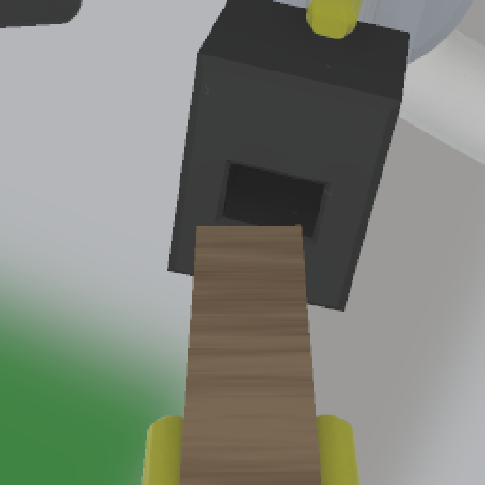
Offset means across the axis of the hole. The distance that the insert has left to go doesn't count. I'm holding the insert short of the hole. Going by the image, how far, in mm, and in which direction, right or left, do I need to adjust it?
1 mm, right
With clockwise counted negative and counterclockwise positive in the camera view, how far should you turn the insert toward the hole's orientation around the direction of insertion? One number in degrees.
-10°
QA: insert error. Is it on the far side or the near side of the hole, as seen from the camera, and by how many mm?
Near side, 2 mm
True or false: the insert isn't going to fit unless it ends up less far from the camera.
False
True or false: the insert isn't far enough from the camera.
True
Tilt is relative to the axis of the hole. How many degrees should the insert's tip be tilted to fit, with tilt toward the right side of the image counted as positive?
10°
